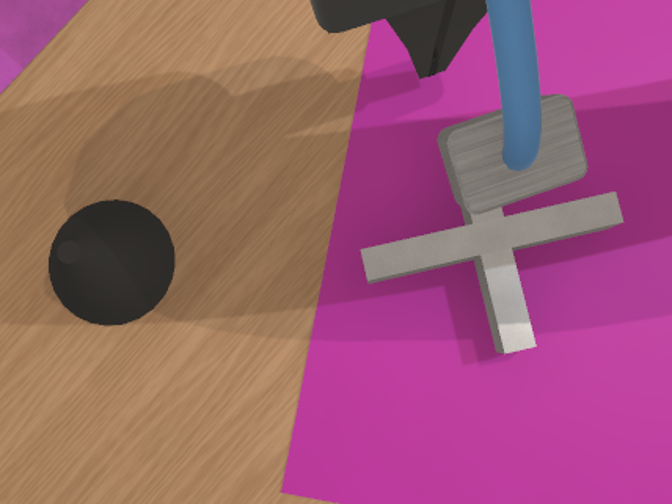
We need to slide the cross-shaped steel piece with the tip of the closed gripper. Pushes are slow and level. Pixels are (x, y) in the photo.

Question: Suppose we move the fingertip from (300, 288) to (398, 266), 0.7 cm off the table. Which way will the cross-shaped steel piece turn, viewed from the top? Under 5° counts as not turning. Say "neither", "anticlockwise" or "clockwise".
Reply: neither
